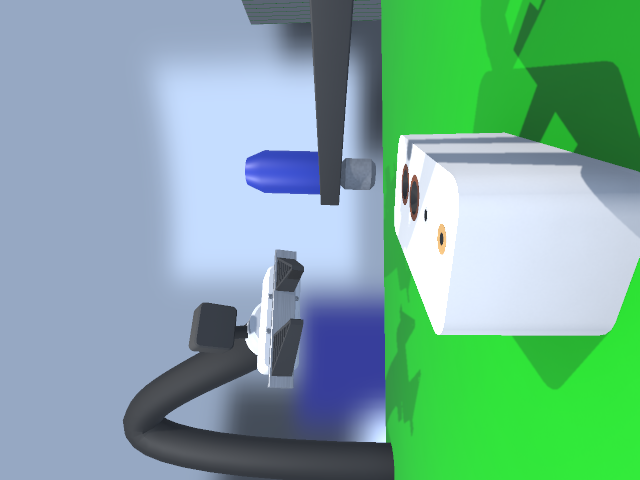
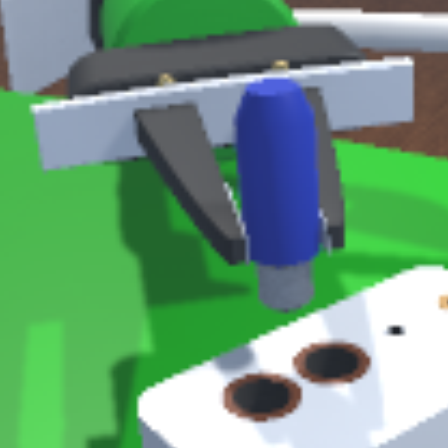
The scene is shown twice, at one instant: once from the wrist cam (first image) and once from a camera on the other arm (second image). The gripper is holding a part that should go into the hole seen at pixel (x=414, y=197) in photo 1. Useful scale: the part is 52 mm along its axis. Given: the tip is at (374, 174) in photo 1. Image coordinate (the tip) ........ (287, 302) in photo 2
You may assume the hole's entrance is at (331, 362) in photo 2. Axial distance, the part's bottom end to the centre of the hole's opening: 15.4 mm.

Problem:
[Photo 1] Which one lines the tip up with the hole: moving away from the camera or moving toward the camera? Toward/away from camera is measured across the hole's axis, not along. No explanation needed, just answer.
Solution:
Toward

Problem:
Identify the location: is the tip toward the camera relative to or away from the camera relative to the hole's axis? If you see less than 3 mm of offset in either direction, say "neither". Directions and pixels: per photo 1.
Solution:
Away

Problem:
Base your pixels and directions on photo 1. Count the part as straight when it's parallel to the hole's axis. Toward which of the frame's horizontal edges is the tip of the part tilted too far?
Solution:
Toward the bottom edge

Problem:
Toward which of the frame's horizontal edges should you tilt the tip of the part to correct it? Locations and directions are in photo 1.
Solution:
Toward the top edge

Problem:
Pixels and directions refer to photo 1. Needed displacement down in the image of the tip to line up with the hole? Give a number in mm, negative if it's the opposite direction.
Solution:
10

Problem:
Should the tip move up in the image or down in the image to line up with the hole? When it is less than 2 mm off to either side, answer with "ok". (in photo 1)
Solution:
Down

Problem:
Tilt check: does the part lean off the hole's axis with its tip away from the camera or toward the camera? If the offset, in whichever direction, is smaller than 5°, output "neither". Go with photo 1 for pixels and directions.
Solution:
neither

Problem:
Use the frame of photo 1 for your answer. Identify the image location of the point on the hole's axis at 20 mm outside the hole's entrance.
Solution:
(364, 198)

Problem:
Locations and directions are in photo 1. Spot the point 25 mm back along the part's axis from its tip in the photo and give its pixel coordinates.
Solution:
(313, 173)

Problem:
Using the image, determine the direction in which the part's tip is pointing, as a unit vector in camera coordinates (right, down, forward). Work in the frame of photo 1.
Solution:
[1.00, 0.03, -0.03]

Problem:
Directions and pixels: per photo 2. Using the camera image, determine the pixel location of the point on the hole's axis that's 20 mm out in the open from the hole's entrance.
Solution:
(330, 289)

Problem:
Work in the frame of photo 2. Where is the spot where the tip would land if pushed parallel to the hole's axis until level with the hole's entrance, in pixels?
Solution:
(289, 357)

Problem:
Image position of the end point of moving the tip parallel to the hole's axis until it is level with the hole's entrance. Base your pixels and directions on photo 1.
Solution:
(412, 174)

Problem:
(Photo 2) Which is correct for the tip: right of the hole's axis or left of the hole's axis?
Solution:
Left

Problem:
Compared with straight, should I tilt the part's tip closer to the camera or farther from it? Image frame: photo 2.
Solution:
Farther from the camera.

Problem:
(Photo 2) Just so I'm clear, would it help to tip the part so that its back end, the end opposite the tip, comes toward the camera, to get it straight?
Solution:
Yes
